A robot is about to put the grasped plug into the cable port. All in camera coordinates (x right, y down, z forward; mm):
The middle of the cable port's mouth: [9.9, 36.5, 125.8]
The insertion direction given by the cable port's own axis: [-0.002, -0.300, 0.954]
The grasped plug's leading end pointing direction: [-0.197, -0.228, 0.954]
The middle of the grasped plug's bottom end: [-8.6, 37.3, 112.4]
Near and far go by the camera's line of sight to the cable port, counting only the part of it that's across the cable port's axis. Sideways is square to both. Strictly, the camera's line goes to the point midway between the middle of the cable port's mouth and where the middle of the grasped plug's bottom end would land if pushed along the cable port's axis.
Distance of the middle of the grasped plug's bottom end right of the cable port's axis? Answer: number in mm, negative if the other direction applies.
-19
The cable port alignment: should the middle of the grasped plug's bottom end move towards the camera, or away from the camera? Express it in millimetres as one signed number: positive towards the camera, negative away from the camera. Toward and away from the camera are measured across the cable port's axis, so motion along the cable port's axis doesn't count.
-4
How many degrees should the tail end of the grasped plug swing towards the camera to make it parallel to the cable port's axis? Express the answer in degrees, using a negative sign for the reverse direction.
-4
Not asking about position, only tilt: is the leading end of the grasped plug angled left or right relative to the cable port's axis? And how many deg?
11° left
